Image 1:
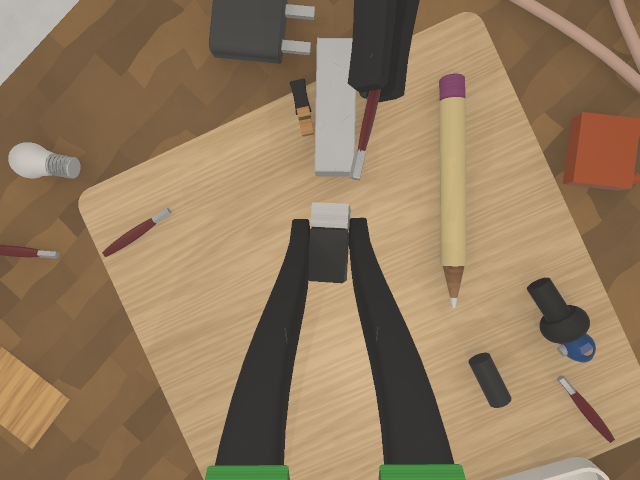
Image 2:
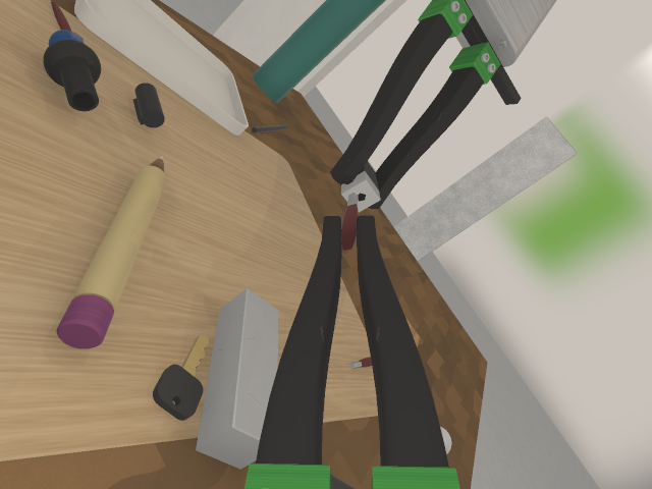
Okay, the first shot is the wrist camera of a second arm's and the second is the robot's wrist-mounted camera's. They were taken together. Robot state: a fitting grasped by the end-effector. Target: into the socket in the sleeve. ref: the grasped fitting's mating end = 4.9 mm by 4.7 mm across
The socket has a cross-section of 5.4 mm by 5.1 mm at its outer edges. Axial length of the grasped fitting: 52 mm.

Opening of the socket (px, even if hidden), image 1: (332, 205)
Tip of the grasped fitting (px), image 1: (354, 178)
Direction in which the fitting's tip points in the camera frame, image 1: [-0.23, 0.97, -0.03]
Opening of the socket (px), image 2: (361, 197)
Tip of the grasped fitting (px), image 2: (353, 196)
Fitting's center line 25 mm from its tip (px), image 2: (350, 218)
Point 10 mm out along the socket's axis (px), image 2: (362, 207)
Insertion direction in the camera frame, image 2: [0.01, -0.61, 0.79]
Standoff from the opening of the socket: 11.9 mm
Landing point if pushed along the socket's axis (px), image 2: (352, 185)
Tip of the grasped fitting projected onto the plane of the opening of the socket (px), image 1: (353, 206)
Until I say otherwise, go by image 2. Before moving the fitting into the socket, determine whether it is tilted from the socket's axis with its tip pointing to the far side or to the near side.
Far side
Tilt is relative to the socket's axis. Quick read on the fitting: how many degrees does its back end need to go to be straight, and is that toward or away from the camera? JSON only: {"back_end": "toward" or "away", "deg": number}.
{"back_end": "away", "deg": 8.8}
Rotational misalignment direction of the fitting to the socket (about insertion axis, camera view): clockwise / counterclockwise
clockwise
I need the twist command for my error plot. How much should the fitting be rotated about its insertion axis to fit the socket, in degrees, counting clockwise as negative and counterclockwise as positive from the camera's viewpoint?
18.2°
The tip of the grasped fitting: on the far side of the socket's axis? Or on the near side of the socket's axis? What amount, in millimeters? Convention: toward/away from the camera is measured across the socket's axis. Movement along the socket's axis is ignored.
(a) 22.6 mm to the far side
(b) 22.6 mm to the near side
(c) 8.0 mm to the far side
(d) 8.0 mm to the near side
d
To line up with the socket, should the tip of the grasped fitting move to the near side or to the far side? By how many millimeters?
8.0 mm to the far side
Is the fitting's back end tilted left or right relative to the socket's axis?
Left
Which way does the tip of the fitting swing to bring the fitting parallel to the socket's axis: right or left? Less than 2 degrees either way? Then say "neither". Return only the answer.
Left
